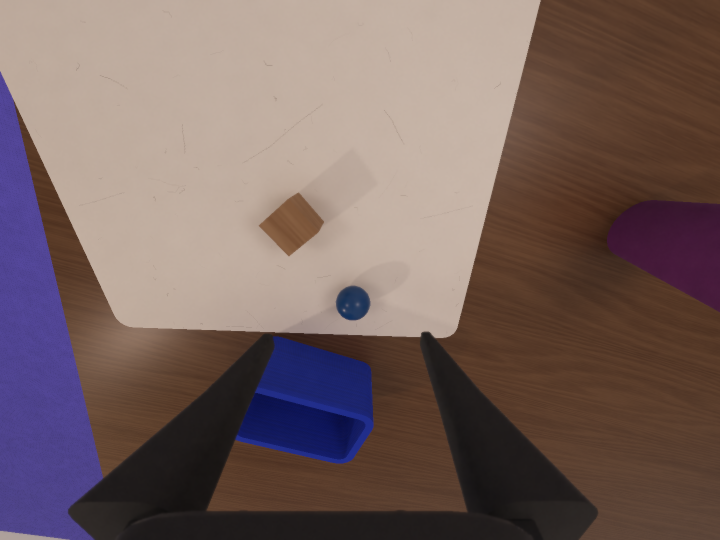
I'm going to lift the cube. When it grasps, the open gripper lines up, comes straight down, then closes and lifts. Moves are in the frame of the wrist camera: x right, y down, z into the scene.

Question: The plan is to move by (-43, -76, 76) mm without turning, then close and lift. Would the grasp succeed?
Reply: Yes.
